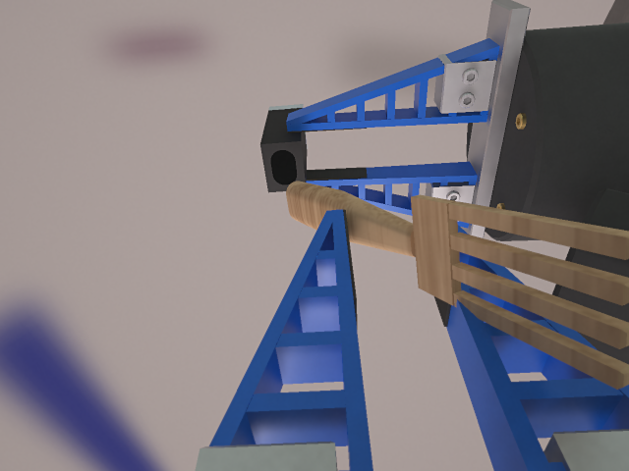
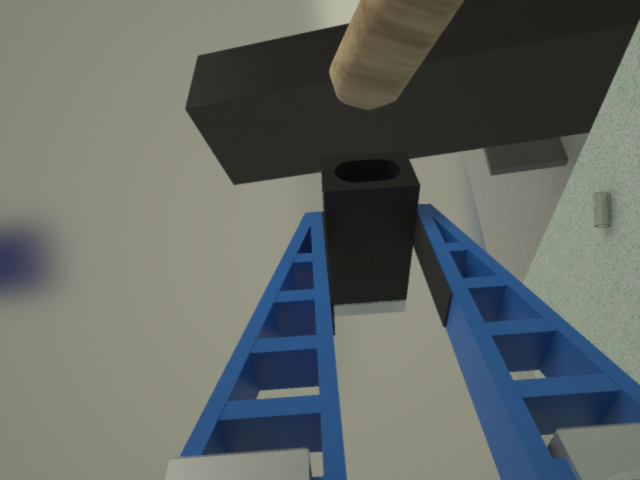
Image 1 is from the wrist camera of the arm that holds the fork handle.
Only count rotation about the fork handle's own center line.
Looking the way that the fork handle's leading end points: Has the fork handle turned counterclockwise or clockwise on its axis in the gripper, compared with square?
counterclockwise
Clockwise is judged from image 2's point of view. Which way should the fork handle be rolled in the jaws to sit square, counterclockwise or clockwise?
clockwise
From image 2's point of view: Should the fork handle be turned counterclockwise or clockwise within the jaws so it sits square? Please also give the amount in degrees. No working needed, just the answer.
clockwise, 5 deg
